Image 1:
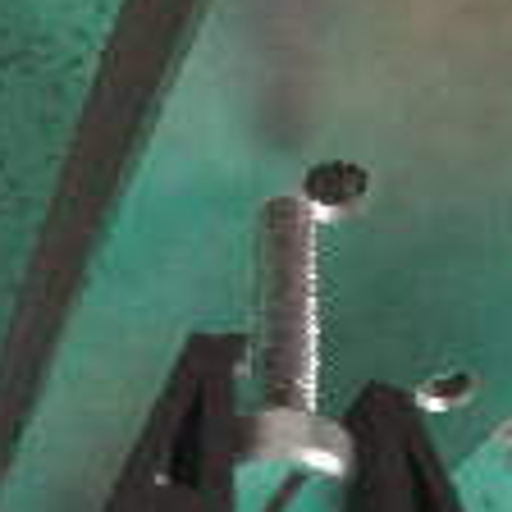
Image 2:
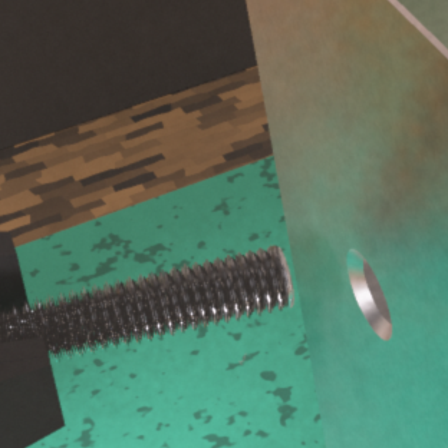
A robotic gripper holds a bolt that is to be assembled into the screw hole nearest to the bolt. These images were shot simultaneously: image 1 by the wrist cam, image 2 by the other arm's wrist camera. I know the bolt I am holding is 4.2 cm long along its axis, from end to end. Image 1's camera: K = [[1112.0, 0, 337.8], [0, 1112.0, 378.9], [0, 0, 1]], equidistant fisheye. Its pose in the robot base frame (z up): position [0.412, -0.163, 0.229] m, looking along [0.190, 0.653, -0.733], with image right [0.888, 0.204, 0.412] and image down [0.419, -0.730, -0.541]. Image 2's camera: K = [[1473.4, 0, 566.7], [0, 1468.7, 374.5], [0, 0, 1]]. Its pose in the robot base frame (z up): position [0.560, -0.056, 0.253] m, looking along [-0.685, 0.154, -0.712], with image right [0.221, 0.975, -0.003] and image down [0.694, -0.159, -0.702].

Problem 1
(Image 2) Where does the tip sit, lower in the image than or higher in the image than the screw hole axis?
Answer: higher
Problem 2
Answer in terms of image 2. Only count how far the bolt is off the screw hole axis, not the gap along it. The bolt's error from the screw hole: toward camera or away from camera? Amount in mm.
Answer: Away from camera, 5.4 mm.
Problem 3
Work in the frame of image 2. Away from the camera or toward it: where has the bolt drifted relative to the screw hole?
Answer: Away from it
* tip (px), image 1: [286, 217]
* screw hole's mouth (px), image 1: [336, 191]
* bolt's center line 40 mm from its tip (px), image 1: [281, 481]
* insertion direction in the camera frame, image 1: [-0.10, -0.83, 0.55]
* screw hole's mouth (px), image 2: [369, 294]
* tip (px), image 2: [284, 276]
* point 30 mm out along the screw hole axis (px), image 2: [124, 392]
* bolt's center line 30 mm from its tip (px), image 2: [23, 335]
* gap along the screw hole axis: 7.2 mm
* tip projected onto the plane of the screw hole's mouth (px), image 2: [339, 255]
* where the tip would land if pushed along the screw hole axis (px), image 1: [282, 176]
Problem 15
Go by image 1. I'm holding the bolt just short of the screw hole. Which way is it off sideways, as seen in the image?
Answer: Left.
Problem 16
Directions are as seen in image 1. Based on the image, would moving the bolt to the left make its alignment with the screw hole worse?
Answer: Yes
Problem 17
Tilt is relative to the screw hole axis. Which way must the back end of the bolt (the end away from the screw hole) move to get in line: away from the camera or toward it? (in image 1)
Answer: Away from the camera
